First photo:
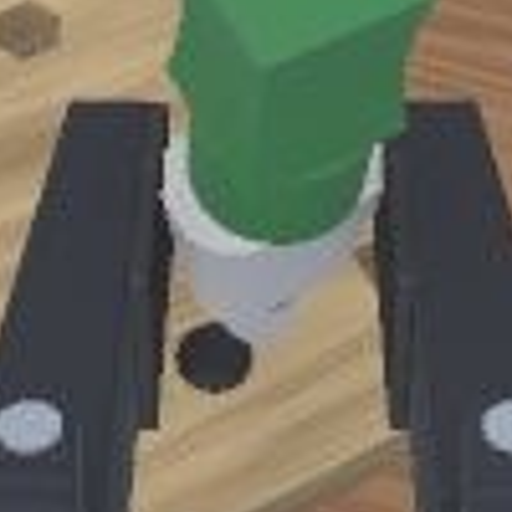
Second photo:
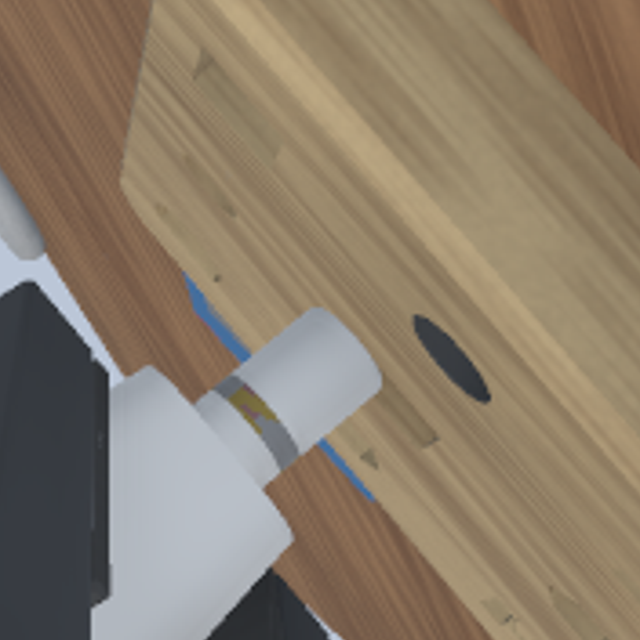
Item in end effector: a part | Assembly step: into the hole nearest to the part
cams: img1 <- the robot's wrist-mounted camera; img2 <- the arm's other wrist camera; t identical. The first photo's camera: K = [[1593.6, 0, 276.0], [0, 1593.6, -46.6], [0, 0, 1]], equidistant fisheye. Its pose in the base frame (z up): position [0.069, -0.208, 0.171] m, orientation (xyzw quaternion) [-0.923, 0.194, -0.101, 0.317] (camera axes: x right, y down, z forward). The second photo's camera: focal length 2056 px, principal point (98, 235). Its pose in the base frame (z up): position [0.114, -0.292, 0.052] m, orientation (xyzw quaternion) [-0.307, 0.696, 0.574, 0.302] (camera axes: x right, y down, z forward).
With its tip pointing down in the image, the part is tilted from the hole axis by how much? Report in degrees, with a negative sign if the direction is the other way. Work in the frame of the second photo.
-0.3
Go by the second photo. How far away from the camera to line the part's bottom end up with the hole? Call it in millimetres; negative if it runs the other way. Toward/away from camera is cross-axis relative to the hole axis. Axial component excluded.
-0.8
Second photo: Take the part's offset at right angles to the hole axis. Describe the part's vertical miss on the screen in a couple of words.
Too far up
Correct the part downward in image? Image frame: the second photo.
Yes
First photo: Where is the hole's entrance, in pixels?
(214, 357)
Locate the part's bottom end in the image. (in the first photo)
(258, 311)
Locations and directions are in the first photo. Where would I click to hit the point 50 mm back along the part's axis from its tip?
(292, 40)
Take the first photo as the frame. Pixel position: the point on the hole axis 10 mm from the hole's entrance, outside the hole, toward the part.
(217, 317)
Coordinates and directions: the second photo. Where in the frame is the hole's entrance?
(450, 359)
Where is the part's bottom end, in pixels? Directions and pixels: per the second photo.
(348, 346)
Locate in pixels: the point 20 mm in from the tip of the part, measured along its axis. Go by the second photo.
(138, 520)
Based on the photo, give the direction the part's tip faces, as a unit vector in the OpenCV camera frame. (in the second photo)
[0.77, -0.62, 0.17]
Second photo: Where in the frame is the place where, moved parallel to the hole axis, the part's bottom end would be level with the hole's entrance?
(400, 303)
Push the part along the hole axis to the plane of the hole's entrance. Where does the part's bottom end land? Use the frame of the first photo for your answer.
(255, 331)
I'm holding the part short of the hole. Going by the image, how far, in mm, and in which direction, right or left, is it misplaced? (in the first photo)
4.1 mm, right
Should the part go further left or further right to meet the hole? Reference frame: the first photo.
left
